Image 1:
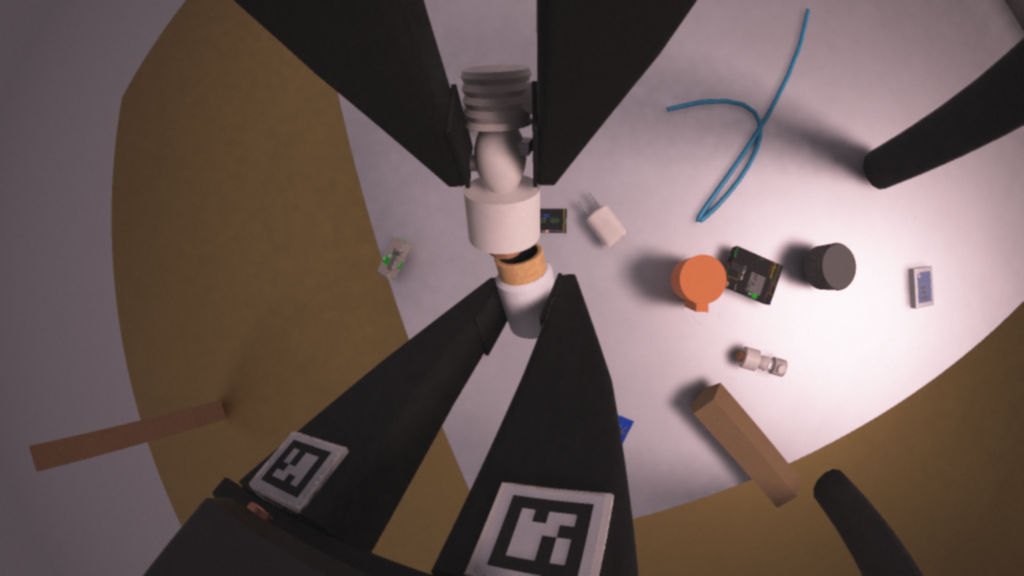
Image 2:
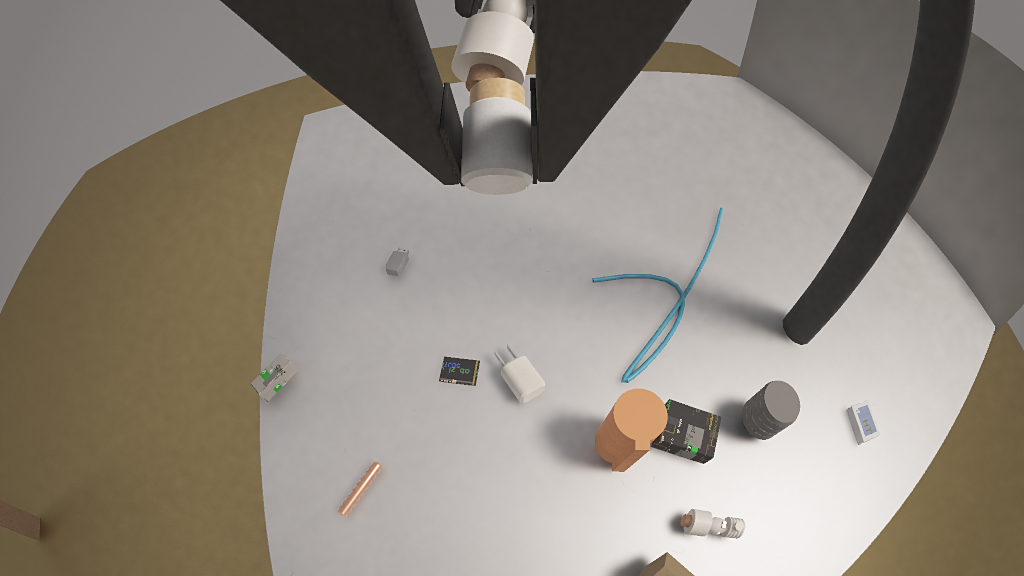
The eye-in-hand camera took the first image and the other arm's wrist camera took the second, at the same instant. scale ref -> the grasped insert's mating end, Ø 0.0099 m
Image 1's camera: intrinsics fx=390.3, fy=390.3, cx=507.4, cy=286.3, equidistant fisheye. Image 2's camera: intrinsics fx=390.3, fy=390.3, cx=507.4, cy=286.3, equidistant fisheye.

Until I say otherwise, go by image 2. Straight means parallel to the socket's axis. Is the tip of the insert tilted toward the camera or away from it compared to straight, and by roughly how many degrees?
Away from the camera, 3°
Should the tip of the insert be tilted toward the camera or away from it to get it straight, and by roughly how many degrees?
Toward the camera, 3°
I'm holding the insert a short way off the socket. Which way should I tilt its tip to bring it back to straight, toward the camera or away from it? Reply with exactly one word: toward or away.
toward
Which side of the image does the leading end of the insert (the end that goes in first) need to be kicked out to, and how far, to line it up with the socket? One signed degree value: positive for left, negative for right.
-12°
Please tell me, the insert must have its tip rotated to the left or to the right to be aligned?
To the right.
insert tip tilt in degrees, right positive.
-12
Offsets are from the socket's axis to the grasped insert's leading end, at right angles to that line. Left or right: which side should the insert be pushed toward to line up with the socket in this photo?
right
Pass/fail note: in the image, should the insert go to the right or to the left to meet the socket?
To the right
